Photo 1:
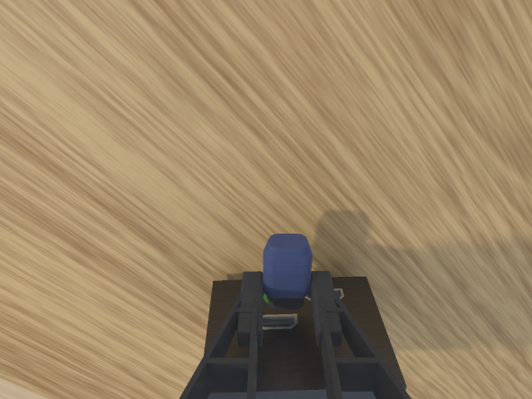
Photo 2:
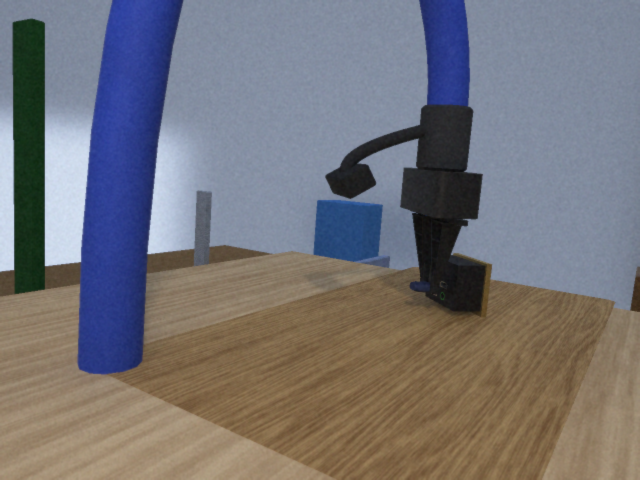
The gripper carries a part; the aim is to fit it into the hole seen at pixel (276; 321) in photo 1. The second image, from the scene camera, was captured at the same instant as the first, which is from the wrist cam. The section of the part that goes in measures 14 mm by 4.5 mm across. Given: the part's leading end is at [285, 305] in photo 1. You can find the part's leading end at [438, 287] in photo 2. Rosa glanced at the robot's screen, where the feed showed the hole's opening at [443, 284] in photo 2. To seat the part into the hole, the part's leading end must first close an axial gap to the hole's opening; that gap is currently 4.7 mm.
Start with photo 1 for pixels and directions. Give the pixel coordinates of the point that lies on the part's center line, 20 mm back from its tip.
[287, 267]
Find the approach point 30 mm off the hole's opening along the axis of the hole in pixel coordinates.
[277, 263]
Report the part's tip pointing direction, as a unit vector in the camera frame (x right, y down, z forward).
[0.00, 0.83, 0.55]
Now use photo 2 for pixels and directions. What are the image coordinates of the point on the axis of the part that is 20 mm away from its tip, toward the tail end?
[422, 286]
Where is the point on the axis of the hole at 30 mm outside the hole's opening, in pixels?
[419, 284]
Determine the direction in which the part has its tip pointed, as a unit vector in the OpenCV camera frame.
[0.96, 0.07, 0.27]
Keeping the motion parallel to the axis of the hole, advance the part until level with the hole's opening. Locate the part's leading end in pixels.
[441, 287]
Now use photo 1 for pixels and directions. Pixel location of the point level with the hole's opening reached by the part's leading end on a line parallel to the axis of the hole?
[285, 313]
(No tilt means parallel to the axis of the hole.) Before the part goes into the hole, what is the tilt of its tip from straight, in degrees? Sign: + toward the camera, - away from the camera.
-2°
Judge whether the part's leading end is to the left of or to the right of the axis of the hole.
right
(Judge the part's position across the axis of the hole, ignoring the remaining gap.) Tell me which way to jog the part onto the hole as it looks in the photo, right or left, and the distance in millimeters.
Left, 3.4 millimeters
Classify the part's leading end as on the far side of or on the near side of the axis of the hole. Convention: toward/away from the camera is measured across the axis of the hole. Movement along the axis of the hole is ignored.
far side
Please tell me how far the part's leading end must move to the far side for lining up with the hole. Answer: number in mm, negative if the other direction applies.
-4.4
